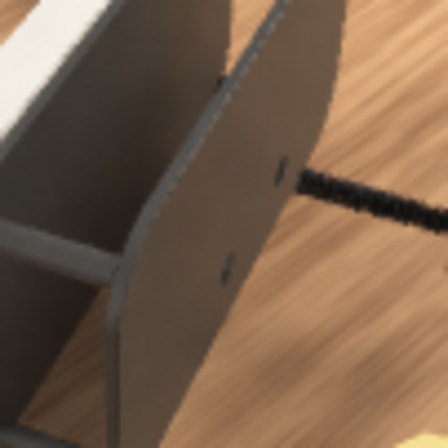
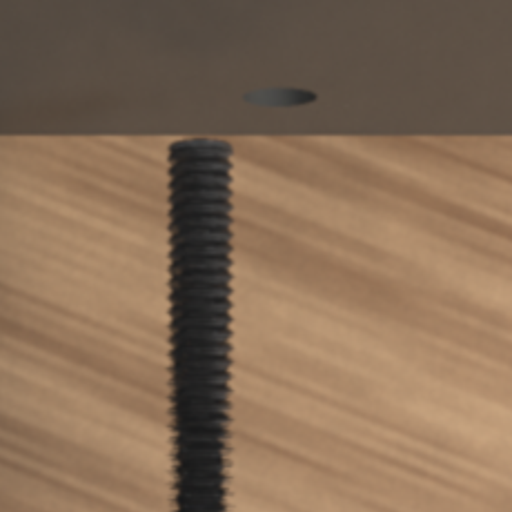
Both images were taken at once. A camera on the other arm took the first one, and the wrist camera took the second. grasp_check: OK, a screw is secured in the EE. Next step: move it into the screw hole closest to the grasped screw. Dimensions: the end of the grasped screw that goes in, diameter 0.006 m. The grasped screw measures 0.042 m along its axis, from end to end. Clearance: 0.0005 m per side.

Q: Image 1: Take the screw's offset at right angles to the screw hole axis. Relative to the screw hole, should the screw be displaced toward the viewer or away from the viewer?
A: Away from the viewer
